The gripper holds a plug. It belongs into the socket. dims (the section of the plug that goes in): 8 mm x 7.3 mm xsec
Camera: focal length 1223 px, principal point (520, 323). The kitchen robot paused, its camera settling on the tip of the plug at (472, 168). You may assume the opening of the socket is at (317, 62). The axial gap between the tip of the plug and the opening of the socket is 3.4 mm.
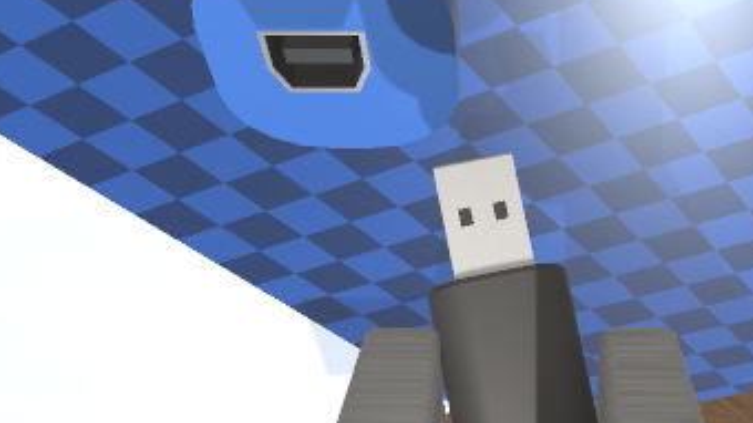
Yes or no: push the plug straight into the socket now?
No. Swing the plug's rear end 14° to the left and 17° toward the viewer, pivoting on its leading end. Shift the plug 15.6 mm to the left and 11.3 mm toward the viewer. Then guide it straight in.
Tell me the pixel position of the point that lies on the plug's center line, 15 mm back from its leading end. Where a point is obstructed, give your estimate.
(501, 310)
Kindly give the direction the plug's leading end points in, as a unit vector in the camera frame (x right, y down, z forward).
[-0.20, -0.97, 0.13]
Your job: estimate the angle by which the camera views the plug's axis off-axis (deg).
75
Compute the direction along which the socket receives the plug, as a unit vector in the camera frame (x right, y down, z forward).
[0.00, -0.90, 0.43]
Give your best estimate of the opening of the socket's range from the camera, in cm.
11.9 cm
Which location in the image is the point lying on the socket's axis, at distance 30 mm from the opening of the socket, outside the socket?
(292, 352)
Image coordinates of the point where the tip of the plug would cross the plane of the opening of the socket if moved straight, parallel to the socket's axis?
(472, 141)
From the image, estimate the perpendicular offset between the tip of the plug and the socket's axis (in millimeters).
19.3
